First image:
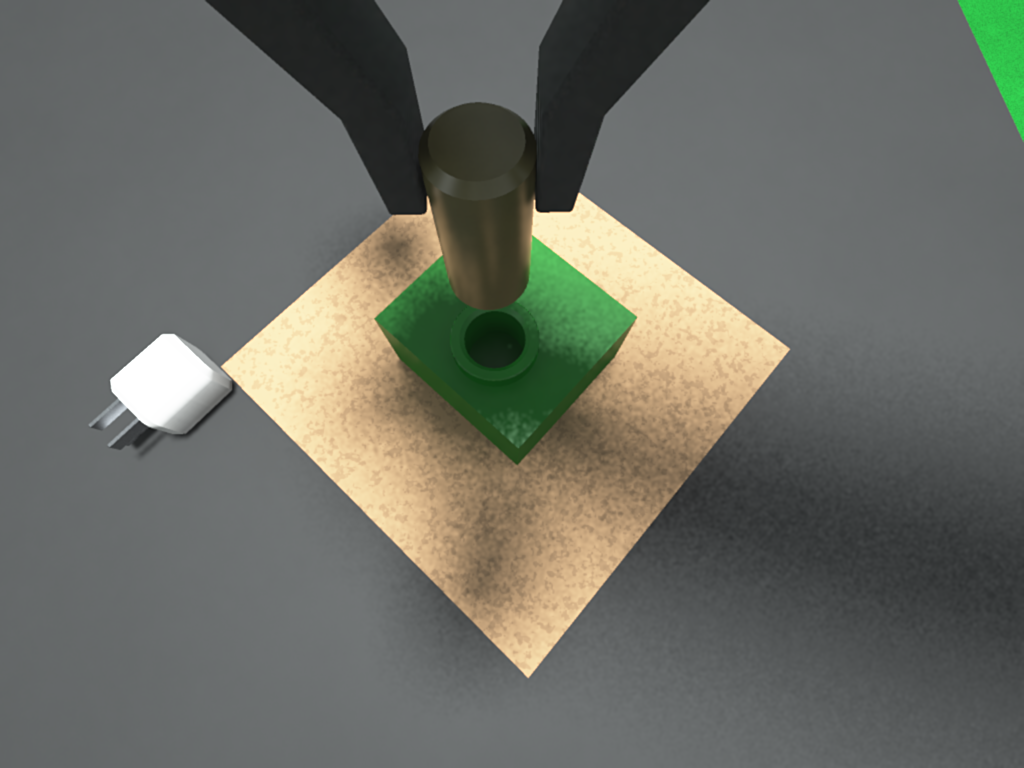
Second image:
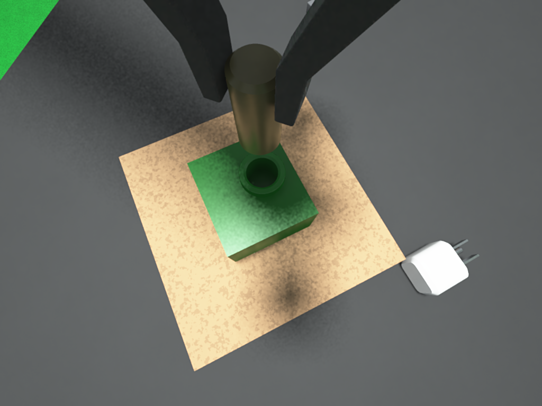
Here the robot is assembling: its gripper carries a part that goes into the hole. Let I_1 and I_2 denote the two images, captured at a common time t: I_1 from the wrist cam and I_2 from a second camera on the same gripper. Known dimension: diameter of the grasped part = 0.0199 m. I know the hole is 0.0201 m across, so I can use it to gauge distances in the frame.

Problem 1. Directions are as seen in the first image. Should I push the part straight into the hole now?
Yes. It's lined up and straight, so push it straight in.
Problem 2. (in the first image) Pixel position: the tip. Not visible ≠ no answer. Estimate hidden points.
(489, 277)
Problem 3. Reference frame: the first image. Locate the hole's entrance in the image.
(494, 337)
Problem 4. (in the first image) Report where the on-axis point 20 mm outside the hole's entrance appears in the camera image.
(492, 310)
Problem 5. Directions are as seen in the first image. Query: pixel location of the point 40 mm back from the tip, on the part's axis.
(478, 161)
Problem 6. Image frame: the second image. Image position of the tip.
(259, 138)
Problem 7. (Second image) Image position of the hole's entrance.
(262, 171)
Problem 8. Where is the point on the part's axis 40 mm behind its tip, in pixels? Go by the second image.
(255, 75)
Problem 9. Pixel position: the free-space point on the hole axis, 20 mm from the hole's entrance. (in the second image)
(261, 156)
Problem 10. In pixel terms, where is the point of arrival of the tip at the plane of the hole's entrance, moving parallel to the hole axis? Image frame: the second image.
(262, 171)
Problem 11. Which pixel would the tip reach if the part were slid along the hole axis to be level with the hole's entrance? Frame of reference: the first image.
(494, 337)
